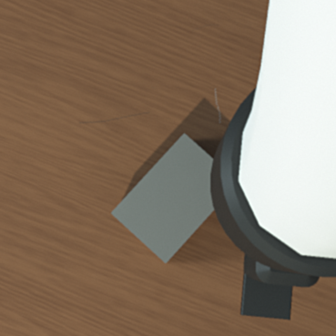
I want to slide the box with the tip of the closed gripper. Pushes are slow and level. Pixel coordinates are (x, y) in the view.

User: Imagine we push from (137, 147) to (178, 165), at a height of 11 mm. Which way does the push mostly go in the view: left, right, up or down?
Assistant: right

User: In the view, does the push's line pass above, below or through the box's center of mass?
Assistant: Above it

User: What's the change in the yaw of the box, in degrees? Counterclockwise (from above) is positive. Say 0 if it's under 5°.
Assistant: -26
